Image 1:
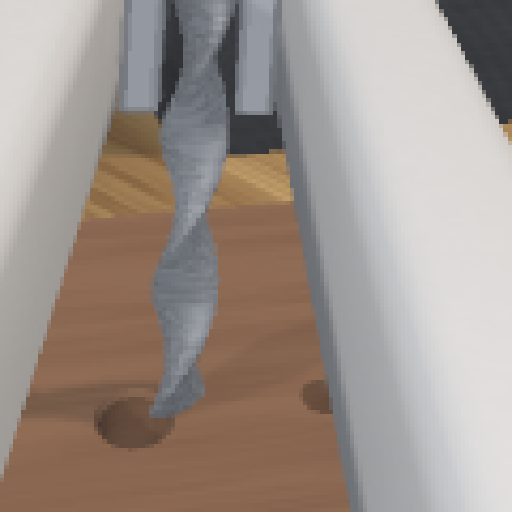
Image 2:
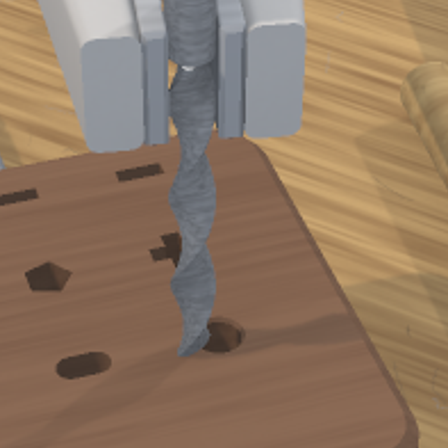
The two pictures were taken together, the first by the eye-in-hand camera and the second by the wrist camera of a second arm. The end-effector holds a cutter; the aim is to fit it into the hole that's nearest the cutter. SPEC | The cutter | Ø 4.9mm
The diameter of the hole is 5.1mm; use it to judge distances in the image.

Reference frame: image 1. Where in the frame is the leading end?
(177, 401)

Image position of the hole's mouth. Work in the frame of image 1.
(134, 418)

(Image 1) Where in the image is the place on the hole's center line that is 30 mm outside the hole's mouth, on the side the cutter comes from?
(156, 57)

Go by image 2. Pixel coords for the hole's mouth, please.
(218, 334)

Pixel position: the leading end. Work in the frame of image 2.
(193, 343)

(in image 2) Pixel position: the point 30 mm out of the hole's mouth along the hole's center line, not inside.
(215, 106)

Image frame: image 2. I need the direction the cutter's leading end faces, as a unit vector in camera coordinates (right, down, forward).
[-0.04, 0.62, 0.79]

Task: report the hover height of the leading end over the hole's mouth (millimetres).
0 mm

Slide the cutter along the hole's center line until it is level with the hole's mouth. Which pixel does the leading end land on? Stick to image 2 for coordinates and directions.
(193, 345)

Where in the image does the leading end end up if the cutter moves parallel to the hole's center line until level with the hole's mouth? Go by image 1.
(177, 404)

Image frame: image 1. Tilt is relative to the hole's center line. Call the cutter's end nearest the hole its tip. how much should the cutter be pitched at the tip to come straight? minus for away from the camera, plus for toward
-4.3°

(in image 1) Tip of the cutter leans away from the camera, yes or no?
No

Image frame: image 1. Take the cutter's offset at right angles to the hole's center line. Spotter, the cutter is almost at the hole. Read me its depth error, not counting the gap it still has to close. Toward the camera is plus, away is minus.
-1 mm
